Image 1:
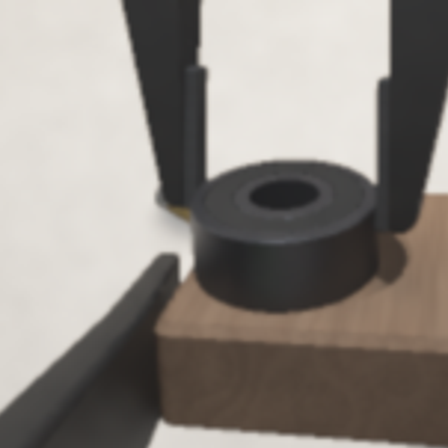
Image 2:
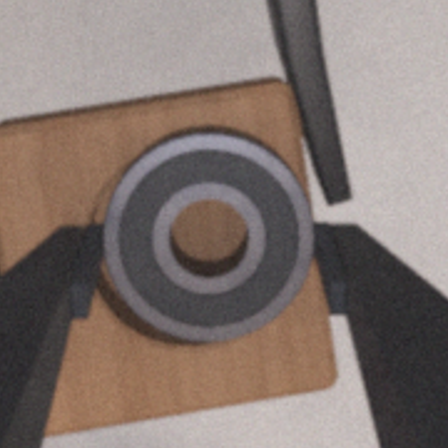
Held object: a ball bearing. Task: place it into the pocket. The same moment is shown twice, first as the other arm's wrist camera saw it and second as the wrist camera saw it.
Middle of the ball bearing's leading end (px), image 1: (287, 259)
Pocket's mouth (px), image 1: (313, 252)
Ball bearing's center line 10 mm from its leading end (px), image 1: (284, 203)
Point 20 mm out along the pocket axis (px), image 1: (308, 140)
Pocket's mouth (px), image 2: (188, 249)
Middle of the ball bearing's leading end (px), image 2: (209, 223)
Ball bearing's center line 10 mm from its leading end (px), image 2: (209, 236)
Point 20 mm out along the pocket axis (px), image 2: (187, 283)
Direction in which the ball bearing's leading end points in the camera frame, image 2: [-0.04, -0.10, 0.99]
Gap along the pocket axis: 0.5 mm
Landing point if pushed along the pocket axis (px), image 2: (209, 222)
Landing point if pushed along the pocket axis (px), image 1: (287, 261)

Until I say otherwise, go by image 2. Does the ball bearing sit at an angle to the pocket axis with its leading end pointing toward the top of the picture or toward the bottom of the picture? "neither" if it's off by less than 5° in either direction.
neither

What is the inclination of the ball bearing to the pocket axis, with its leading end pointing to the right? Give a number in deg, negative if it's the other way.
0

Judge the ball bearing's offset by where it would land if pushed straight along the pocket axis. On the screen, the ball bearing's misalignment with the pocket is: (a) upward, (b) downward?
(a) upward

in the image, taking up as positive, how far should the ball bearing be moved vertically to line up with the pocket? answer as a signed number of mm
-4.2 mm

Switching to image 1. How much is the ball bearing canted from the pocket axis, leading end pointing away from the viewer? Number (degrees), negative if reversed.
+1

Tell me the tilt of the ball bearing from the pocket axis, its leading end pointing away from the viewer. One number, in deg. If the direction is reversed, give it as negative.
+1

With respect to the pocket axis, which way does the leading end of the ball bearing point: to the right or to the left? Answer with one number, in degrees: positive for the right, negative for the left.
0
